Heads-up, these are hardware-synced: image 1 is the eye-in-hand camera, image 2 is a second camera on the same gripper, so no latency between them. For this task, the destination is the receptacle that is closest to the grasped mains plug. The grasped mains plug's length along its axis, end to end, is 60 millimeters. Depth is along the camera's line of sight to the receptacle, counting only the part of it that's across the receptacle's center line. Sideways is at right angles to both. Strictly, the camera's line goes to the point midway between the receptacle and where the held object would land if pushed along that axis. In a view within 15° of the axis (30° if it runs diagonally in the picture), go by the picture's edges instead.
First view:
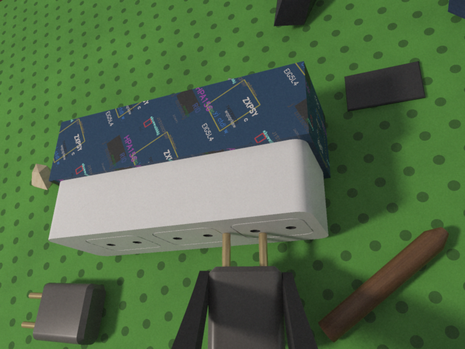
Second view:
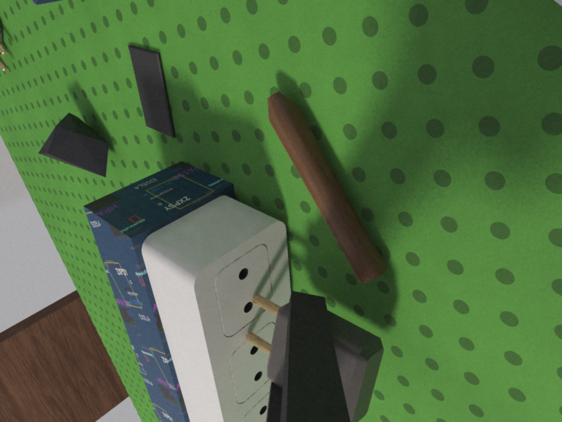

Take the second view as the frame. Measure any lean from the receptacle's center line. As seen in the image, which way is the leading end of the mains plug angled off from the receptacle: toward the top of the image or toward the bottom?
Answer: bottom
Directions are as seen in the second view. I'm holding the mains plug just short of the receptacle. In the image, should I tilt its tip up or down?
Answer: Up
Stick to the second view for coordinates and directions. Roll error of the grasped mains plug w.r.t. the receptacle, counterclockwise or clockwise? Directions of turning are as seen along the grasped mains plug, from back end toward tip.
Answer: clockwise
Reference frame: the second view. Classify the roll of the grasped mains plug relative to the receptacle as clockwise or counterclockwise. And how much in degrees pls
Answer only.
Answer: 21° clockwise
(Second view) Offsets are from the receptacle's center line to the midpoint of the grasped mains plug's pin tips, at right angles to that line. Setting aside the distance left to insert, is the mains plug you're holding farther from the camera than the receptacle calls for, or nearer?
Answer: Farther
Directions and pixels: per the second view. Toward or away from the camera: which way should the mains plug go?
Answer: Toward the camera
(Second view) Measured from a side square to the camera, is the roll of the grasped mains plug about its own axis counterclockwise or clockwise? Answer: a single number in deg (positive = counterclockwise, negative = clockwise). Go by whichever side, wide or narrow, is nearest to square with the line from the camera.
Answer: 35
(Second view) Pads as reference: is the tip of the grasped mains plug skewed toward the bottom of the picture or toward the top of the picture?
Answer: down
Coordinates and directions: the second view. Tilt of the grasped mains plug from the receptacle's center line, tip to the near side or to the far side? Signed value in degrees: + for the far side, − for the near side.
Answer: -1
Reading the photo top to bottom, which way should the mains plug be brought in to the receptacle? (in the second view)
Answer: Toward the top
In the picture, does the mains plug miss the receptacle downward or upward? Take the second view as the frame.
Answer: It misses downward in the picture.
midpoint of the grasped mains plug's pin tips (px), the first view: [244, 233]
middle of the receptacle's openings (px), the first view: [272, 229]
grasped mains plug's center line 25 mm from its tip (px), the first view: [245, 282]
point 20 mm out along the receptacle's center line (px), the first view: [273, 269]
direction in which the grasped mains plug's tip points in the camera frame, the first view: [0.00, -0.93, 0.36]
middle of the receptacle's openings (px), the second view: [246, 291]
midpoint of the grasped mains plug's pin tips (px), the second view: [251, 316]
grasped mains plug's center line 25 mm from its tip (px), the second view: [294, 343]
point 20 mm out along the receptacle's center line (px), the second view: [279, 312]
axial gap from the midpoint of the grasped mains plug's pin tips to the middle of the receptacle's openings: 0.4 mm
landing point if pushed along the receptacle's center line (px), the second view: [250, 316]
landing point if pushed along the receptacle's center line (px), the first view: [244, 232]
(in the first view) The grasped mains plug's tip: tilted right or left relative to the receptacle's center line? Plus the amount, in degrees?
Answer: 1° left
